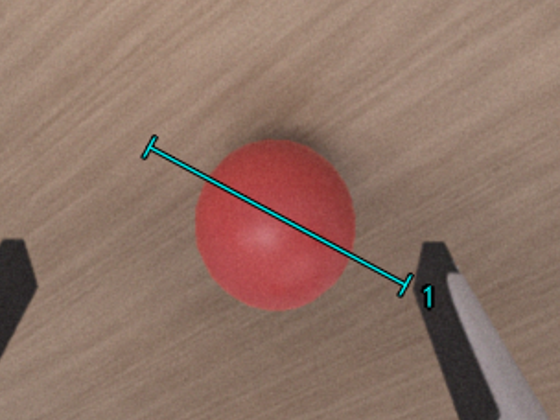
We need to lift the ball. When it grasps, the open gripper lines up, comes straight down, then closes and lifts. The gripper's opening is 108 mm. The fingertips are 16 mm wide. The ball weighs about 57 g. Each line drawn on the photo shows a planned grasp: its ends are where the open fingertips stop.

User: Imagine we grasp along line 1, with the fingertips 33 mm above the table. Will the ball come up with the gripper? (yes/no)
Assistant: yes
